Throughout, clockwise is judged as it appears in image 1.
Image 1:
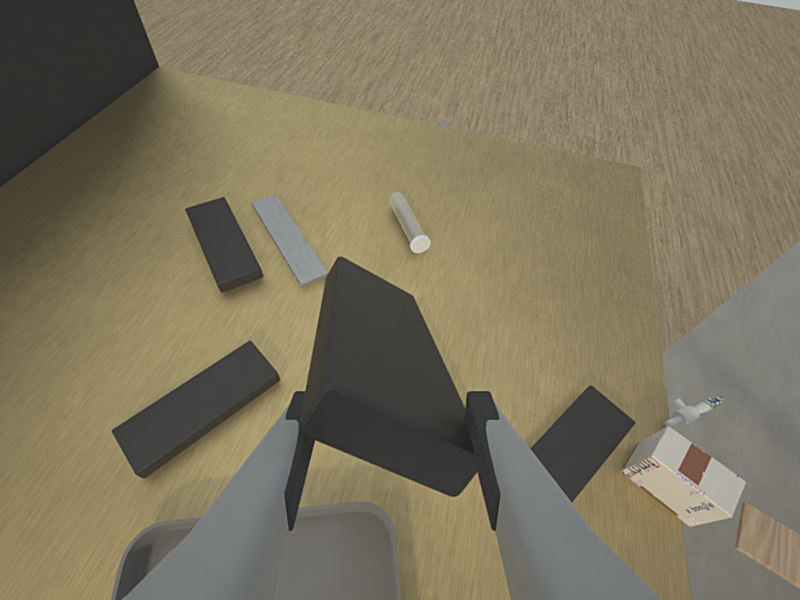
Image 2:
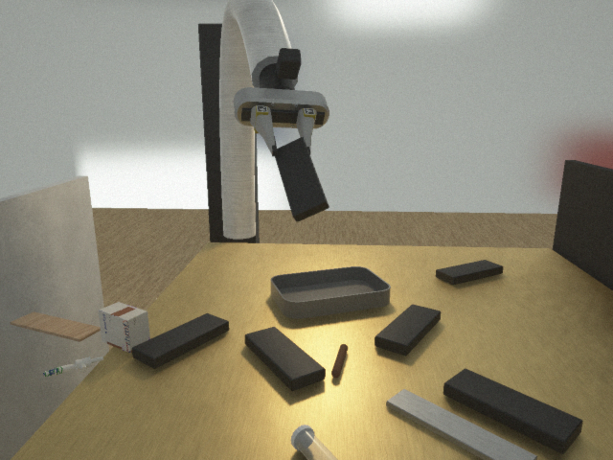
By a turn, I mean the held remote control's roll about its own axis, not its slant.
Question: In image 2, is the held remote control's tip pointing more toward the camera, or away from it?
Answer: toward

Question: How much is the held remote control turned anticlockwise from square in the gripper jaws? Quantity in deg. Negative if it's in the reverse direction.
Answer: -31
